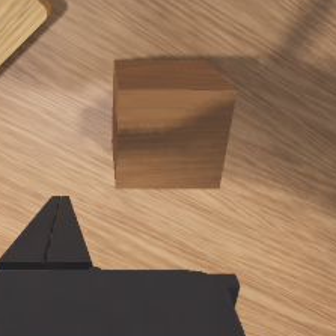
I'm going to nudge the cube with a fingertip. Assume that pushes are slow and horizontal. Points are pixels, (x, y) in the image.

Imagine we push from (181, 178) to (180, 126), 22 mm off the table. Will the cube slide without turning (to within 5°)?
No.
